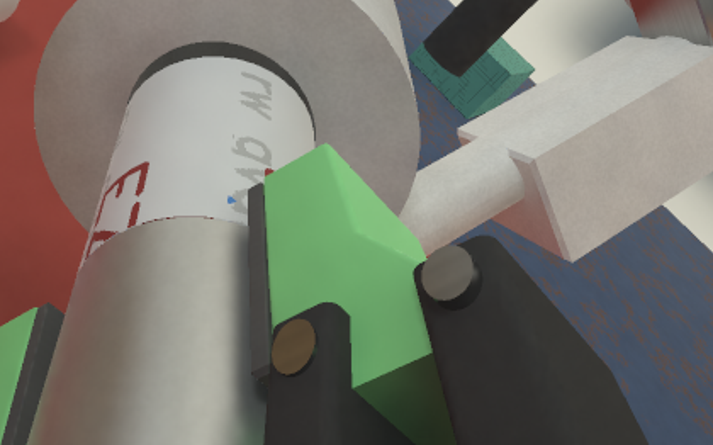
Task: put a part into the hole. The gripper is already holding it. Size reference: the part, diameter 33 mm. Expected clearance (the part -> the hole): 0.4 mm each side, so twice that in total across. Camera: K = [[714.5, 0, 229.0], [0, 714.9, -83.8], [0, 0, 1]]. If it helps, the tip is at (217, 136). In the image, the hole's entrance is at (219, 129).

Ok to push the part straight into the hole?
No. Tilt the part's back end 6.8° left and 5.7° toward the camera, pivoting on its tip. Then slide it straight in.
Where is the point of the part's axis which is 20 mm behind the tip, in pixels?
(208, 227)
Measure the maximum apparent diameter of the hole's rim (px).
192
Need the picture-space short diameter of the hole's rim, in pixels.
166
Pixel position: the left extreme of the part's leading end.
(124, 115)
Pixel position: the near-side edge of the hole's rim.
(243, 46)
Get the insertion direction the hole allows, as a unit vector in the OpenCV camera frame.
[0.14, -0.26, 0.96]
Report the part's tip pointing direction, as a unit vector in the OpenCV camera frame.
[0.05, -0.38, 0.92]
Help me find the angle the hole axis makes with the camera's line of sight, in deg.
33.0
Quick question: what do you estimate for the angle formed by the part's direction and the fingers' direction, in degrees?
4.1
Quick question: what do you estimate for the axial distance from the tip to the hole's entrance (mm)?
2.5
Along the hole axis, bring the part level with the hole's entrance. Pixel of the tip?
(219, 128)
